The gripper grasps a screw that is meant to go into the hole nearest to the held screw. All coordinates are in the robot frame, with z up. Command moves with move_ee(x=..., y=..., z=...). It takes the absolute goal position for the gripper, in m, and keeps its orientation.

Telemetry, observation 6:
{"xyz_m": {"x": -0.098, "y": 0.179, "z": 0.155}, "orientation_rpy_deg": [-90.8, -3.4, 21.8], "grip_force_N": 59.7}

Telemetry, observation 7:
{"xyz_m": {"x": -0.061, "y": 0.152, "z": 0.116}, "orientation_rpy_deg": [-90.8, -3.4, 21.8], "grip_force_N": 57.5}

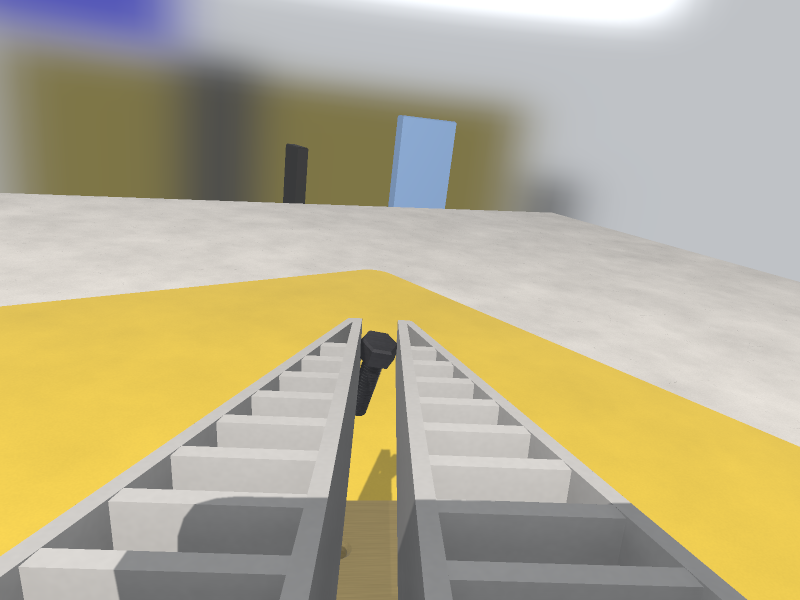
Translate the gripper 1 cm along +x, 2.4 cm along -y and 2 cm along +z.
move_ee(x=-0.051, y=0.128, z=0.136)

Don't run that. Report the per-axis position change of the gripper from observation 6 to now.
{"x": 0.037, "y": -0.027, "z": -0.039}

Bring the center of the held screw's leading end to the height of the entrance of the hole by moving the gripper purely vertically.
move_ee(x=-0.061, y=0.152, z=0.076)
